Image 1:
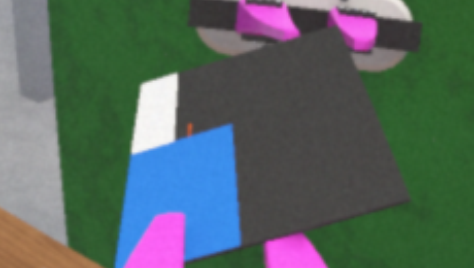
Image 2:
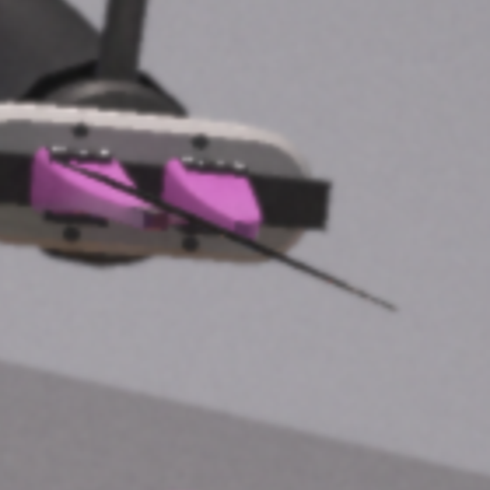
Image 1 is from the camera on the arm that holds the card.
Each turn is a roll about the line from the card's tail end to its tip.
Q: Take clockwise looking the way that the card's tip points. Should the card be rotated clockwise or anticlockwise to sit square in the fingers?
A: clockwise
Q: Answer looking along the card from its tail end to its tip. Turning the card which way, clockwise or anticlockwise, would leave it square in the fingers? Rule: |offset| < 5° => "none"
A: clockwise
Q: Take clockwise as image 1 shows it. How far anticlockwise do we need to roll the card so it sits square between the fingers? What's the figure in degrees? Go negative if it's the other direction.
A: -19
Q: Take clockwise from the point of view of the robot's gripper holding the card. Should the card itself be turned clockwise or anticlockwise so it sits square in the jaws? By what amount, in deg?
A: clockwise, 19°
